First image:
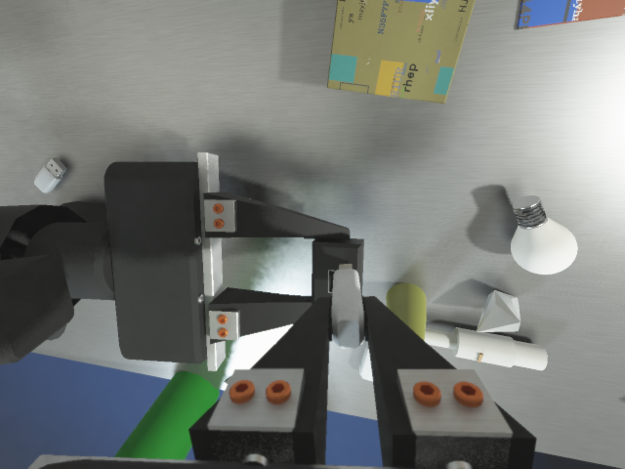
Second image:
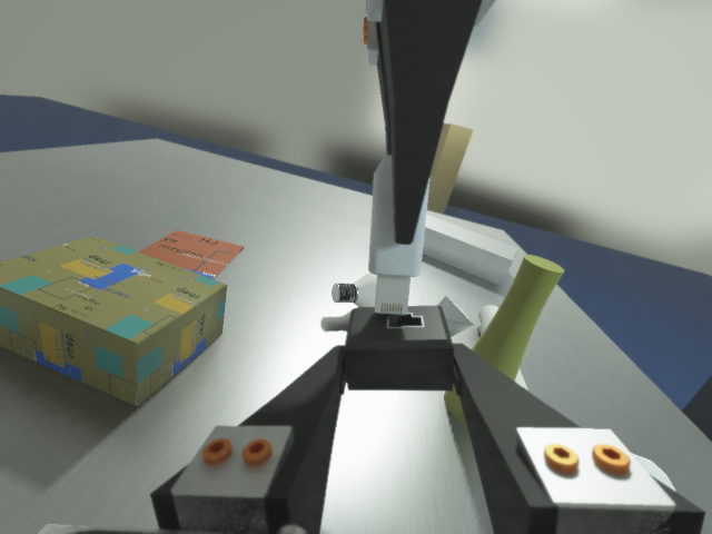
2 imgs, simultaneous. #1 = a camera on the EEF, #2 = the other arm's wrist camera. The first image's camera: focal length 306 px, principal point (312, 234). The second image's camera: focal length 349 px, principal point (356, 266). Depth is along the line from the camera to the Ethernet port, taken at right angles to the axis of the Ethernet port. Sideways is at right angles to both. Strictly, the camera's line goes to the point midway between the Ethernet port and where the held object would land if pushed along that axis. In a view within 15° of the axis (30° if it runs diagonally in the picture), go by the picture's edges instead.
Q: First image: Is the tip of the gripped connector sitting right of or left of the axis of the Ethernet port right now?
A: right

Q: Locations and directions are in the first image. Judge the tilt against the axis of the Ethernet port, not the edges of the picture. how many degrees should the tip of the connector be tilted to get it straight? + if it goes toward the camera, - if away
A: -3°

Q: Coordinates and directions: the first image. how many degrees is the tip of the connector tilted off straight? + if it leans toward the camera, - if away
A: +3°

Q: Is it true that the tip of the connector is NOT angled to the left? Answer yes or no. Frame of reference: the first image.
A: no

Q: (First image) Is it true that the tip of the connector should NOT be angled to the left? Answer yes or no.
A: yes

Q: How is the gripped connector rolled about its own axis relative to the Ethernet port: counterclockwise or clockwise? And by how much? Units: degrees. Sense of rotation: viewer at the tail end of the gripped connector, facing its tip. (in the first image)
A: 3° counterclockwise

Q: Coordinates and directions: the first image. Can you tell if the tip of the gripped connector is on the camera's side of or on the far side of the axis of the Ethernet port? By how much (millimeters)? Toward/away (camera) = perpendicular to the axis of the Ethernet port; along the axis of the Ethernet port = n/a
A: 7.0 mm to the camera's side

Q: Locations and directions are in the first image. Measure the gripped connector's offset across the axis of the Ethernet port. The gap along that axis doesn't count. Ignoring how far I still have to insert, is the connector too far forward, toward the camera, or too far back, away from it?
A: It's too far forward.
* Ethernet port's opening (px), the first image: (335, 281)
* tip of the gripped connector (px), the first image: (345, 274)
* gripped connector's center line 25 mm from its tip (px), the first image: (346, 296)
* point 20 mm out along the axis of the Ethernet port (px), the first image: (328, 294)
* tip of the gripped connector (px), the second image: (390, 310)
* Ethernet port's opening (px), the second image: (405, 321)
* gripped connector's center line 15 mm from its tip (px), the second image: (393, 271)
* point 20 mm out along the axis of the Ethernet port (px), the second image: (403, 269)
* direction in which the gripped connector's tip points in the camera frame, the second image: [-0.05, 0.97, 0.25]
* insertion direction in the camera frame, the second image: [0.08, 0.92, 0.37]
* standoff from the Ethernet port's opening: 1.2 mm
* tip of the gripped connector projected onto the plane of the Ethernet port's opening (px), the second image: (390, 313)
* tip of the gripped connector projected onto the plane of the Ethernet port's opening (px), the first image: (346, 273)
